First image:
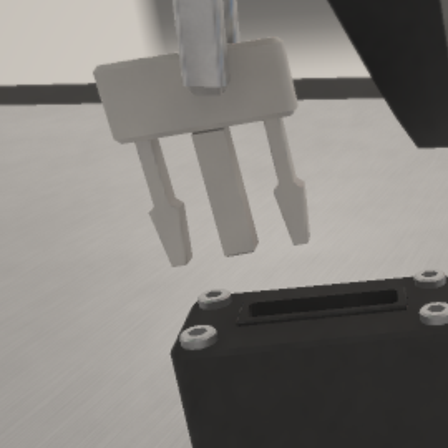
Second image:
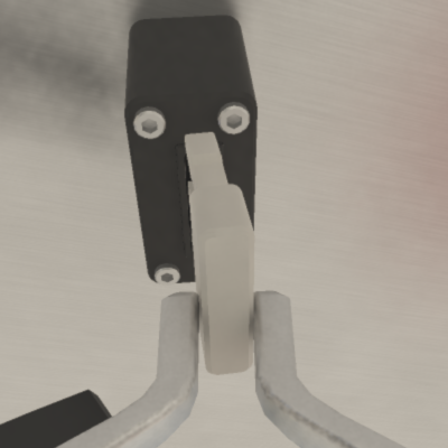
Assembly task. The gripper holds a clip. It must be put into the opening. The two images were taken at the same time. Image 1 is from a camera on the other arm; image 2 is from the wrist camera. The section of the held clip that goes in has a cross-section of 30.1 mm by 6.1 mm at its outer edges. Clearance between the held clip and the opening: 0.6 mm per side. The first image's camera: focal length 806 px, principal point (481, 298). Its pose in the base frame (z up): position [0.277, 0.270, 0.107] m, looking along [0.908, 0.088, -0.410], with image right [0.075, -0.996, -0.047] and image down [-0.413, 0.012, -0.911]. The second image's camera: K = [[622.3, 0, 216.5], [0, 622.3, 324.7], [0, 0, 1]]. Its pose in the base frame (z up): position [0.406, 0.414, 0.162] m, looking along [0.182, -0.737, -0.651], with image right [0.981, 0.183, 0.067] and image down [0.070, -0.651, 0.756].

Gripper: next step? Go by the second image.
Tilt the clip's back end 4 degrees to the left and 5 degrees further from the camera, pivoting on its leading end. Move the clip 14.5 mm further from the camera. Then push it straight in.
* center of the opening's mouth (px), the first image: (323, 302)
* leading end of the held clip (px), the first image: (242, 251)
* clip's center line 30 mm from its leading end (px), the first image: (202, 101)
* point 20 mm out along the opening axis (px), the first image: (310, 212)
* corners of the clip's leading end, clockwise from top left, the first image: (178, 258), (310, 235), (308, 243), (171, 267)
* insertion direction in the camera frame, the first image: [0.05, 0.91, 0.41]
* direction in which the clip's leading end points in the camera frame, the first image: [0.15, 0.92, 0.35]
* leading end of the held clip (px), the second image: (202, 191)
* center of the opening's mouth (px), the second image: (202, 206)
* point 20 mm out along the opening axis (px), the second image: (206, 261)
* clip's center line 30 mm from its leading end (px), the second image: (221, 278)
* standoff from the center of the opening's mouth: 13.1 mm
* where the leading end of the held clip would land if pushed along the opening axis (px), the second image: (199, 156)
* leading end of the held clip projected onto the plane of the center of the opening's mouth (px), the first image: (253, 309)

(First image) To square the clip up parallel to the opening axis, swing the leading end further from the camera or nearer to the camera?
further

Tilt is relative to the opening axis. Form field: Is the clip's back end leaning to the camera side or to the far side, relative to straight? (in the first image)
The back end leans 5° to the far side.
